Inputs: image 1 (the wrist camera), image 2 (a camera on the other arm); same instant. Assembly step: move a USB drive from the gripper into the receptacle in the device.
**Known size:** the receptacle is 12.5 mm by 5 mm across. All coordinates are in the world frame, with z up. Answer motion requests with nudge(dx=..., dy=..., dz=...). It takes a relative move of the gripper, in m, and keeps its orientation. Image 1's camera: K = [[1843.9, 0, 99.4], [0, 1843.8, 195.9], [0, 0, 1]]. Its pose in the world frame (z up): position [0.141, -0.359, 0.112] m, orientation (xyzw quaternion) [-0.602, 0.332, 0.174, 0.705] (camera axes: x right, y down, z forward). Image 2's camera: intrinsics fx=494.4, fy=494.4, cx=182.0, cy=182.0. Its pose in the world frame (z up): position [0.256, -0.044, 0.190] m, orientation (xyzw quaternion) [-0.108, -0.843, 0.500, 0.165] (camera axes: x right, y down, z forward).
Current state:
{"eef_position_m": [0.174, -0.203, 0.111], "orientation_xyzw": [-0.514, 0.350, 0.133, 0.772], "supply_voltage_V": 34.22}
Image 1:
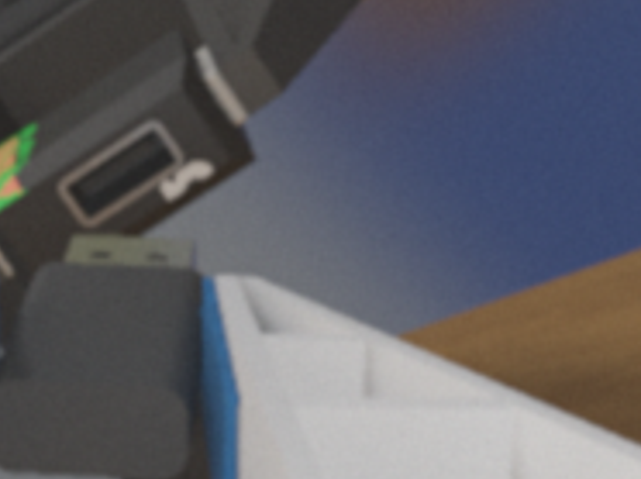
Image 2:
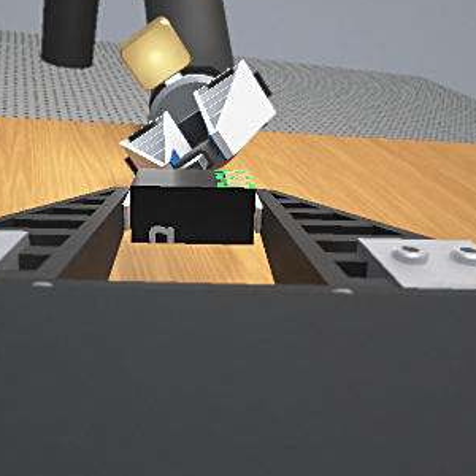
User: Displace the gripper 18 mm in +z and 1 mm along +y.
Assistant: nudge(dx=0.000, dy=0.001, dz=0.018)
